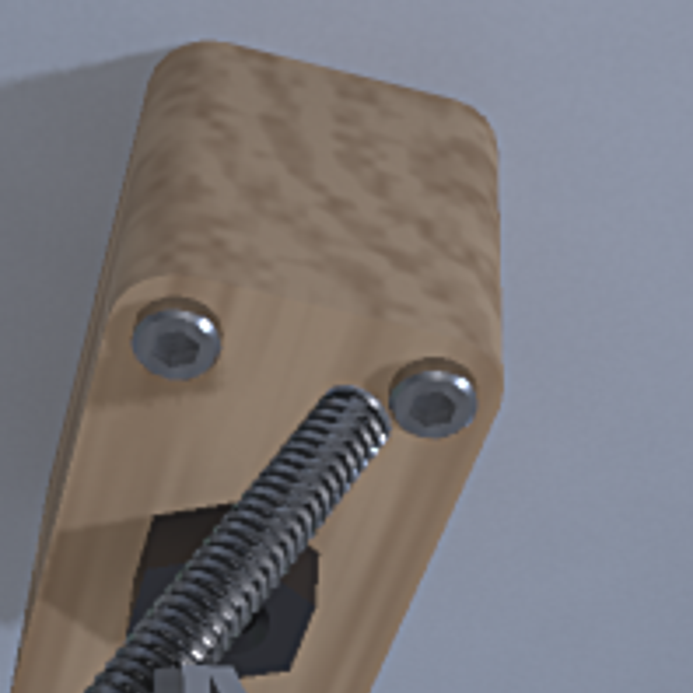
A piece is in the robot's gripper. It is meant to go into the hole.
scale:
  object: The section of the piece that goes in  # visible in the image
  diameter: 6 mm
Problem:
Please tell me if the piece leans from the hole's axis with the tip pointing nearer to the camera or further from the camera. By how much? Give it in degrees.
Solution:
Nearer, 4.8 degrees

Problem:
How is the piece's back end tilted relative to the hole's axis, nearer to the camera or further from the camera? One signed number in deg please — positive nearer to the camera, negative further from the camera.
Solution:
-4.8

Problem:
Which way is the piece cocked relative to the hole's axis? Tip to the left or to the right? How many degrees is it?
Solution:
Right, 26.8 degrees

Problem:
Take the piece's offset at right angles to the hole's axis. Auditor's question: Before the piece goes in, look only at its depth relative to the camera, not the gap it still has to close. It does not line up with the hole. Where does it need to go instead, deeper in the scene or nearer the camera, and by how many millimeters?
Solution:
Deeper in the scene, 26 mm

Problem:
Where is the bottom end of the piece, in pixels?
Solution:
[358, 413]

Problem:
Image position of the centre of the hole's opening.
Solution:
[219, 621]

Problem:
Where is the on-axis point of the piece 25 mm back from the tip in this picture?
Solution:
[180, 640]

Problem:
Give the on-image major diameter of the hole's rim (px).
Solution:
75 px

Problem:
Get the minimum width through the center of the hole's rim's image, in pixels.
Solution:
51 px

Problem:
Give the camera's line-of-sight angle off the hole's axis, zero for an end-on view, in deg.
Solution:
46.9 degrees

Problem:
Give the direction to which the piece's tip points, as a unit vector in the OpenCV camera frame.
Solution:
[0.53, -0.68, 0.51]

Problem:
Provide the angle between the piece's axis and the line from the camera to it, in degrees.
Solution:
50.6 degrees

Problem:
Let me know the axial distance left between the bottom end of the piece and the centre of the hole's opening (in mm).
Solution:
2 mm

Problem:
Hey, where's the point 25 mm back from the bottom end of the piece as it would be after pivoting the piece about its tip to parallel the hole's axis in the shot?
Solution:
[346, 664]

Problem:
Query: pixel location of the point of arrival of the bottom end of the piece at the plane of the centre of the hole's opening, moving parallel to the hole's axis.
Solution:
[359, 392]
